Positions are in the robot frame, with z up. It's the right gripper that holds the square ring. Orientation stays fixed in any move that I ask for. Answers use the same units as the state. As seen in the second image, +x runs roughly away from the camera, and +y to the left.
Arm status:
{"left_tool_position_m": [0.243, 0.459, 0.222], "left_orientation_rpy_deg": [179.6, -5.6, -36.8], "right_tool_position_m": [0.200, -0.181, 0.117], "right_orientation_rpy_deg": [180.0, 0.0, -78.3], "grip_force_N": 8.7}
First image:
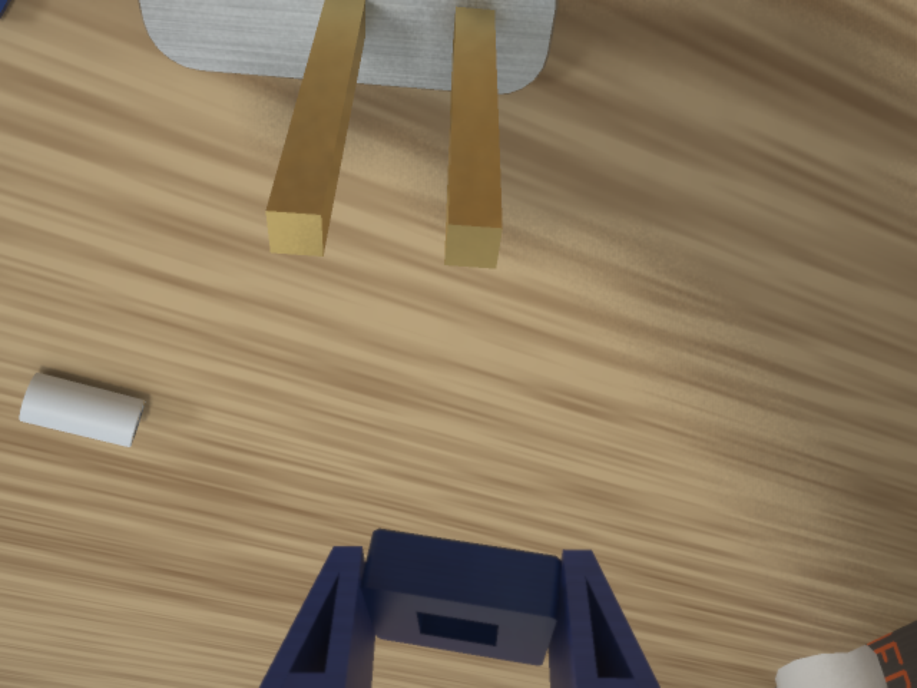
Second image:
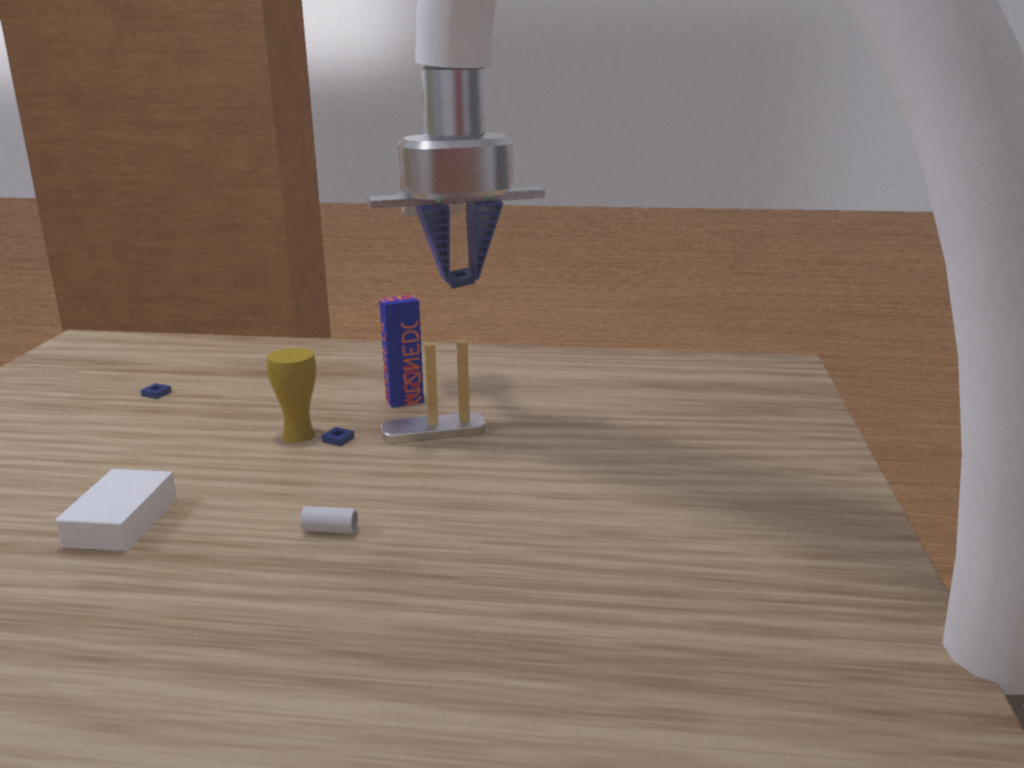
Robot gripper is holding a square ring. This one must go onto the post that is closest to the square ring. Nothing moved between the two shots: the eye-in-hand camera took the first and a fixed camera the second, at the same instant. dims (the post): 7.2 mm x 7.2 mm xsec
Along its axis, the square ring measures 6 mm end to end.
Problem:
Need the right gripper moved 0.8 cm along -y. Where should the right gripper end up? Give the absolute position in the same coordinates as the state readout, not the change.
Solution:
[0.200, -0.189, 0.117]
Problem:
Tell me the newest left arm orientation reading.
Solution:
[179.6, -5.6, -36.8]
